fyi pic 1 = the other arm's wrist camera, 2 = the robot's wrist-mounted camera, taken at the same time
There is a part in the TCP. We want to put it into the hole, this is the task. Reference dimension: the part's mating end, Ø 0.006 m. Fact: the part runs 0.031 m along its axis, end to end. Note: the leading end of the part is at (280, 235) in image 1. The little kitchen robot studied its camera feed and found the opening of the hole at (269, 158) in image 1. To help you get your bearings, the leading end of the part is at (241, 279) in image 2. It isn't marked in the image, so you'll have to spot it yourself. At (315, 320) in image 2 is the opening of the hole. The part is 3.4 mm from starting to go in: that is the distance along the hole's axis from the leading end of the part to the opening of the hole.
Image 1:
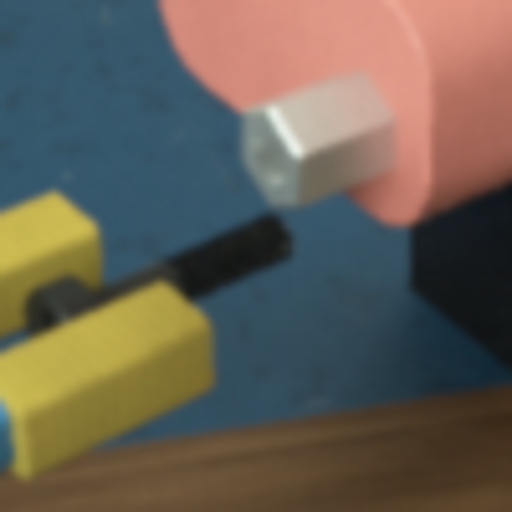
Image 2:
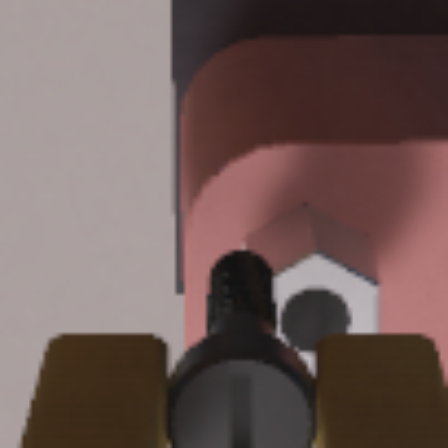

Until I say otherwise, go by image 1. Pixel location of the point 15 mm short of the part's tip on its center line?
(171, 283)
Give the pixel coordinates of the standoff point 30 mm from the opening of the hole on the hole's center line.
(41, 247)
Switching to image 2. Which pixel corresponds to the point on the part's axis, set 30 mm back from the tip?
(241, 420)
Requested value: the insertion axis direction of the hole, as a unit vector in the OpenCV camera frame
[-0.04, -0.42, 0.91]
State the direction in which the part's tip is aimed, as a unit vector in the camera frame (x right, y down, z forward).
[0.00, -0.42, 0.91]
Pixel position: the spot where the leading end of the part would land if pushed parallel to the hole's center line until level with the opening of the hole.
(240, 266)
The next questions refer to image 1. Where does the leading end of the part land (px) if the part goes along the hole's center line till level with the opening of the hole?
(304, 224)
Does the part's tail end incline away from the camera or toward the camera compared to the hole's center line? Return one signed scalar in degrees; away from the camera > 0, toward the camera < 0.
-2
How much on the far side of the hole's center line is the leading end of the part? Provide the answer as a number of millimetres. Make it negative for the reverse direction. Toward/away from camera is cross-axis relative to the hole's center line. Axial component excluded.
-1.9
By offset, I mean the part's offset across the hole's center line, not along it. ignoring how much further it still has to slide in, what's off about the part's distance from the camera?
it's too close
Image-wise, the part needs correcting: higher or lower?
Higher
